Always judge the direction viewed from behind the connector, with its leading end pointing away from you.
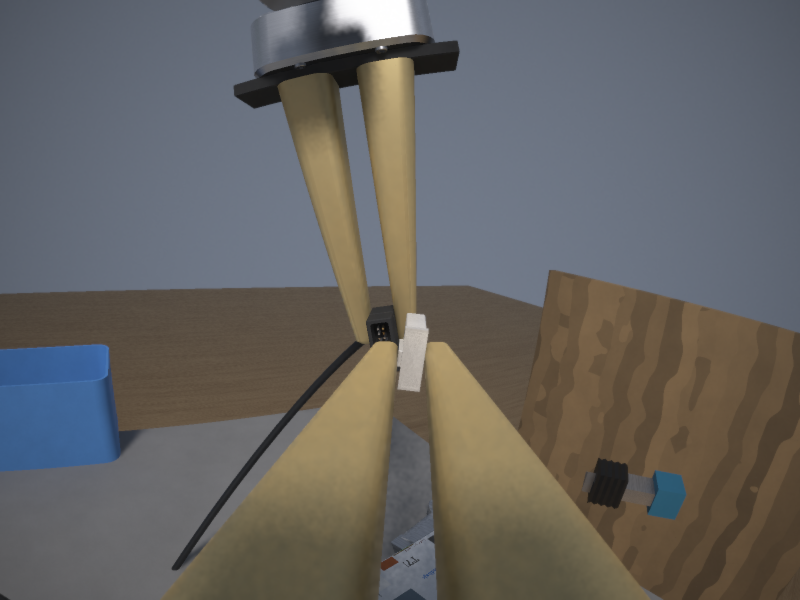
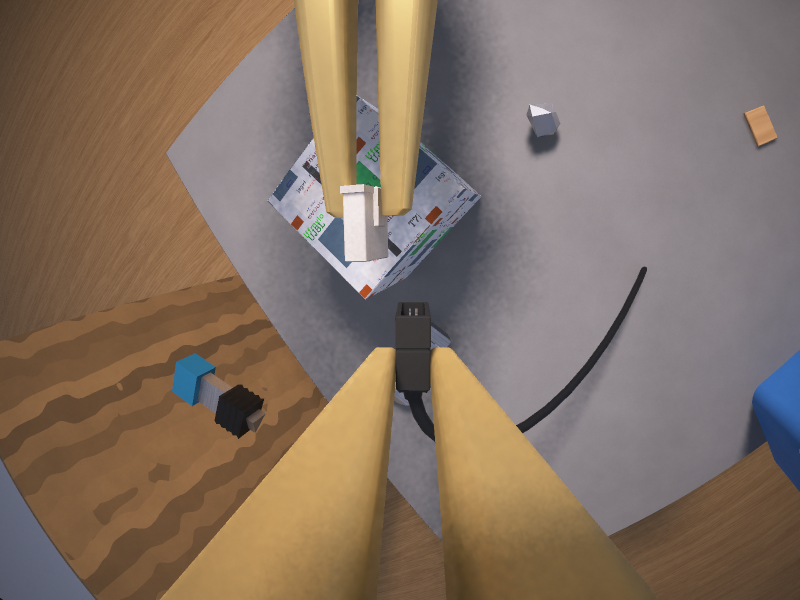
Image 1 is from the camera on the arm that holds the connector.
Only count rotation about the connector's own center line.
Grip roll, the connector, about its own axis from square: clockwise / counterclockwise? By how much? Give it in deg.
7° clockwise
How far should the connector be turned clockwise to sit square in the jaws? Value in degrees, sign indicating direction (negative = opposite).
-7
